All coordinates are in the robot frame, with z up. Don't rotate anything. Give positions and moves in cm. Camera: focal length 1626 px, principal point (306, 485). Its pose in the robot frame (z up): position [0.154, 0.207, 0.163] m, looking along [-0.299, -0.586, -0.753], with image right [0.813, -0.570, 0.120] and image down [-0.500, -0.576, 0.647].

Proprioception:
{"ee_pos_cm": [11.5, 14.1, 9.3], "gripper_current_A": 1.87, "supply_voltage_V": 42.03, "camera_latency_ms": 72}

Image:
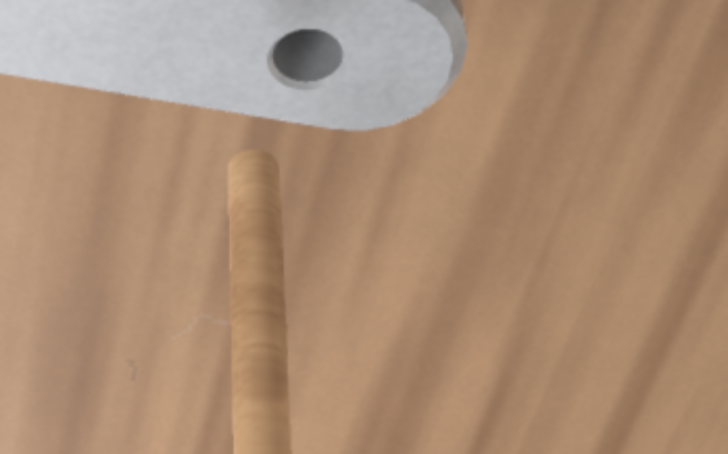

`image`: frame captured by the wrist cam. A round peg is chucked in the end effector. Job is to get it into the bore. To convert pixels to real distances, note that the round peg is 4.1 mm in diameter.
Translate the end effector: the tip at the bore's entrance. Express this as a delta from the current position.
[0.7, 0.0, -1.1]
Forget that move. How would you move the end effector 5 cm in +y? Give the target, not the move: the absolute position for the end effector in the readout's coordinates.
[11.5, 19.1, 9.3]
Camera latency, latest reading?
72 ms
